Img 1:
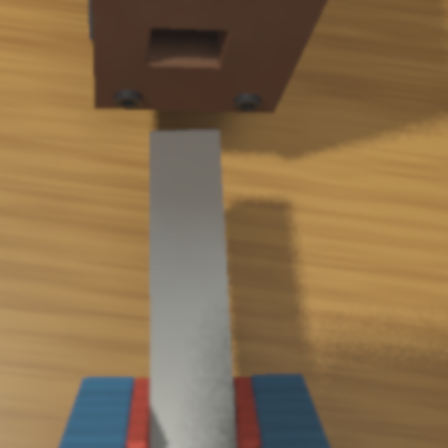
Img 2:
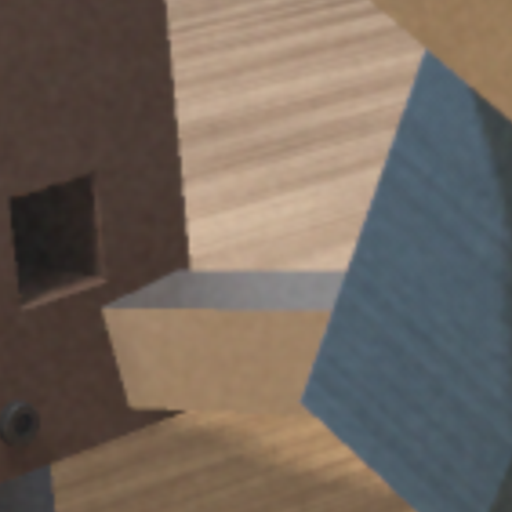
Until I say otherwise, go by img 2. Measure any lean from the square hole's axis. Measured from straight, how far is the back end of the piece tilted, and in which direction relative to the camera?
3.2°, toward the camera

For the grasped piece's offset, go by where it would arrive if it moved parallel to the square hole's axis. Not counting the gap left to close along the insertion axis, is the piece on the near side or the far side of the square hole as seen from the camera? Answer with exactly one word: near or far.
far

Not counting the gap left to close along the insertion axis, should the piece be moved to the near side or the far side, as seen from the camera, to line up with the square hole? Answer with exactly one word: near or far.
near

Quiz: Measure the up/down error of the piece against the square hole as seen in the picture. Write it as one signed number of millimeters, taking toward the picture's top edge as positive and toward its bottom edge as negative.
-7.5 mm

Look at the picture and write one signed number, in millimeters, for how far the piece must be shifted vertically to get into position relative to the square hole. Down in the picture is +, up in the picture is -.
-7.5 mm

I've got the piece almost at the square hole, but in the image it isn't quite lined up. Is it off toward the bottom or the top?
bottom

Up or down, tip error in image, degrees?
Down 7.3°

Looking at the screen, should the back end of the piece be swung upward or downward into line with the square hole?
downward

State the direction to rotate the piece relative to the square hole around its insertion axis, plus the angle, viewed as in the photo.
clockwise, 5.8°

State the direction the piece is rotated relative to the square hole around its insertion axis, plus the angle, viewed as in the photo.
counterclockwise, 5.8°

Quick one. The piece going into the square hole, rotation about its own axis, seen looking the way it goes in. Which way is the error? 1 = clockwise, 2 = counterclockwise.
2
